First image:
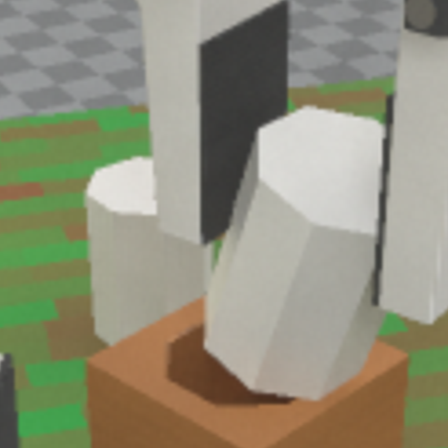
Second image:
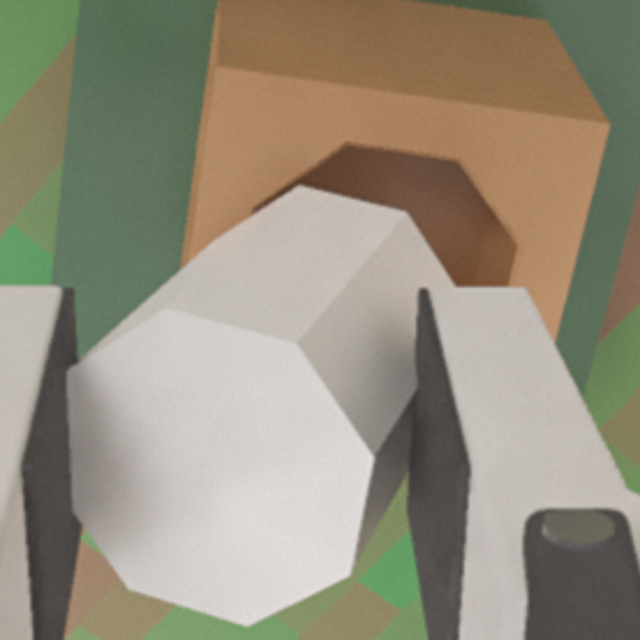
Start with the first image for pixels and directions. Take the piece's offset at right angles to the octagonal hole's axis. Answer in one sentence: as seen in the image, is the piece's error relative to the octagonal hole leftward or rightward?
Its error is rightward.
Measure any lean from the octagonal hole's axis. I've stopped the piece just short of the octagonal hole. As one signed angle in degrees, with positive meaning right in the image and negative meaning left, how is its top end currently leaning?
14°
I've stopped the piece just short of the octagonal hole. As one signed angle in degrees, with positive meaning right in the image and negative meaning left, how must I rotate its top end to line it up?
-14°
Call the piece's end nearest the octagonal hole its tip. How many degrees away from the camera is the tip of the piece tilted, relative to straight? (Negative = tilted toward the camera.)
13°
